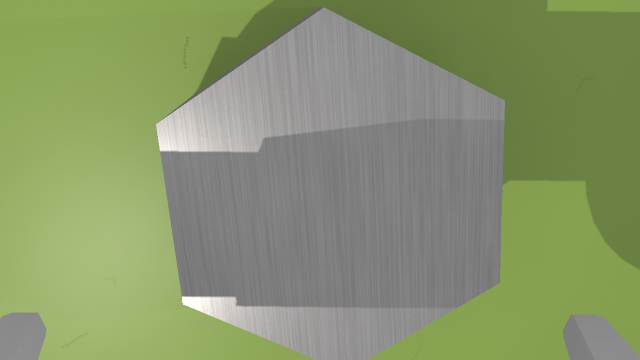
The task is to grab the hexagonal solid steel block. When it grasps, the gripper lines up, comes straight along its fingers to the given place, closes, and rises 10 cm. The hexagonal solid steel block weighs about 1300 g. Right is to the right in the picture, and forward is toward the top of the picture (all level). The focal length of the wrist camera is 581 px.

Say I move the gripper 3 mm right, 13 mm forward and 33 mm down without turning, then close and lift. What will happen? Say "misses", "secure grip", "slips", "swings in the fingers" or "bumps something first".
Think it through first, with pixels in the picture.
Open fingertips: [110, 193] and [525, 197]
Their height above the table: 24 mm
Way in: clear.
The fingers overlap it by 18 mm from their tips.
Width at the pads: 70 mm
Once gripped, the pads press on it head-on.
Weight: about 1300 g
Center of mass: [332, 180]
The pads can hold that.
Answer: secure grip
